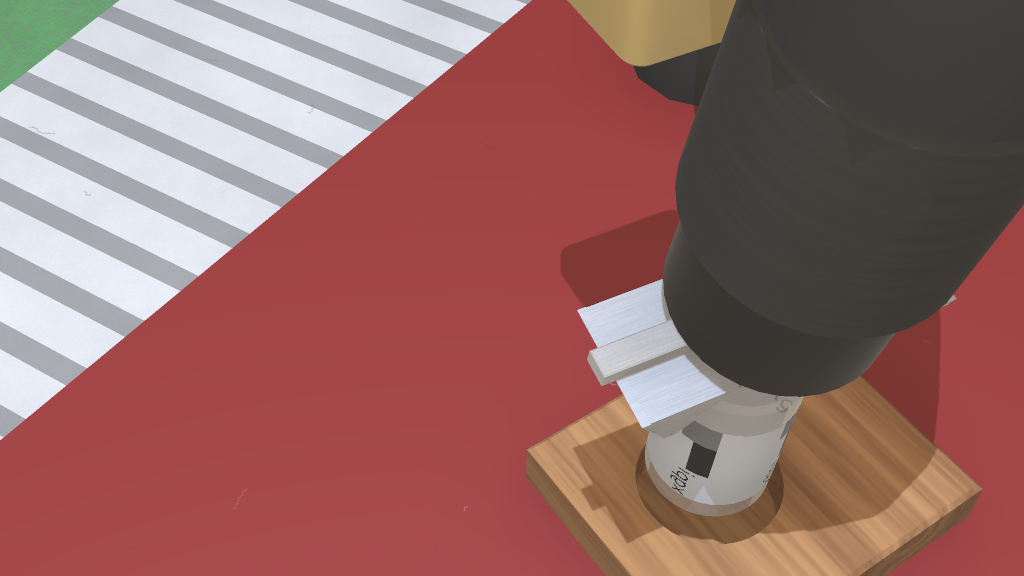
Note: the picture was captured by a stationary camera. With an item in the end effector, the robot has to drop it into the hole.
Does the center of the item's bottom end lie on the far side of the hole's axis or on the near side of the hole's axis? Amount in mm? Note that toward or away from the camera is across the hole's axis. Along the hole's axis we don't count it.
Far side, 2.5 mm
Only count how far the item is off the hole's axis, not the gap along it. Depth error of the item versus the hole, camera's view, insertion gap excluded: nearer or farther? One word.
farther
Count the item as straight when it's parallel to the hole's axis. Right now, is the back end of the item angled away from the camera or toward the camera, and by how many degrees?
Toward the camera, 3 degrees
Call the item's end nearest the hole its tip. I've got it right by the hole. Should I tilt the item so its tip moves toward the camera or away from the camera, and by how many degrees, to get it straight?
Tip toward the camera, 3°
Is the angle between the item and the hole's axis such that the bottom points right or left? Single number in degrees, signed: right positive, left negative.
-3
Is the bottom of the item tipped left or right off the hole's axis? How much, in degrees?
Left, 3°
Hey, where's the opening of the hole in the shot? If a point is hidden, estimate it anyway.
(709, 479)
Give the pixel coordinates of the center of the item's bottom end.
(706, 462)
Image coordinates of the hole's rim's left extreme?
(637, 461)
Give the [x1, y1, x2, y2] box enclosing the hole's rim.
[635, 418, 783, 544]
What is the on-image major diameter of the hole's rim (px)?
150 px
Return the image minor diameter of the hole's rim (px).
123 px
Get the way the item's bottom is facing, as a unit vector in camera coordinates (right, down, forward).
[-0.05, 0.60, 0.80]
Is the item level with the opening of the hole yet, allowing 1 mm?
No
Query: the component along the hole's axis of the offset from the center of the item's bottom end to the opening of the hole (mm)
5.2 mm
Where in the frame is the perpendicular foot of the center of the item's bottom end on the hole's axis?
(711, 470)
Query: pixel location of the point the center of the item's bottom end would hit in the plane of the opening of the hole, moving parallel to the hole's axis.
(704, 471)
